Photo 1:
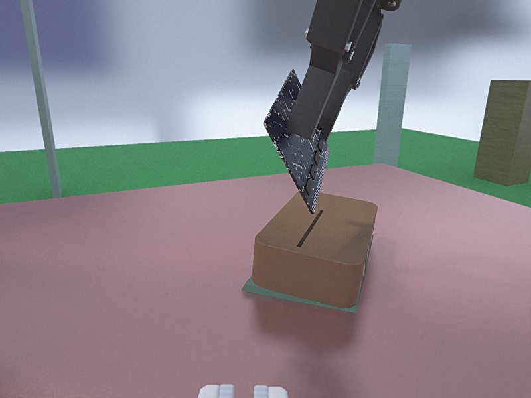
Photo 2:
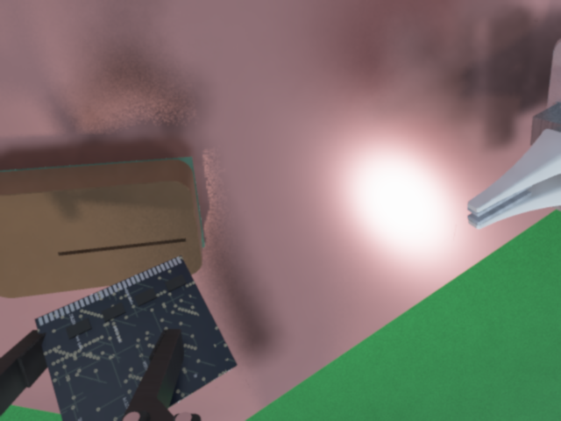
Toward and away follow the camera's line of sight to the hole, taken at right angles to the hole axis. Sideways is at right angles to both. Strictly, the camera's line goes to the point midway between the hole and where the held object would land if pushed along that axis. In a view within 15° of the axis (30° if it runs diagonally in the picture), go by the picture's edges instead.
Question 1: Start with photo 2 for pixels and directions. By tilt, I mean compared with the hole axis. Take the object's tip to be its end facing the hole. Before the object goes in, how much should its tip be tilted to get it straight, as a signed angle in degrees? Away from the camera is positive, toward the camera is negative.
+15°
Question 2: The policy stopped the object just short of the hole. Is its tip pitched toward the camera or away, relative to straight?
Its tip is pitched toward the camera.
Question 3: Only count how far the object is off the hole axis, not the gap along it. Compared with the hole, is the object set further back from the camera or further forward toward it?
Further forward
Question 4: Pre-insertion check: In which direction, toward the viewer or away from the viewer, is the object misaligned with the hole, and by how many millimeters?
Toward the viewer, 3.1 mm
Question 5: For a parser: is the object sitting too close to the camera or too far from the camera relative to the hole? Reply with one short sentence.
It is too close to the camera.
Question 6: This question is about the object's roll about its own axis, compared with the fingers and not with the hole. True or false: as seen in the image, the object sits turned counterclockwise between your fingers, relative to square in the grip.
False
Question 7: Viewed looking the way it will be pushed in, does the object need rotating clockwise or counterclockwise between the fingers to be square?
counterclockwise
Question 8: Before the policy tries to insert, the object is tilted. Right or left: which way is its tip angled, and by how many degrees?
Left, 31 degrees
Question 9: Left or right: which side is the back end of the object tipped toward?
Right
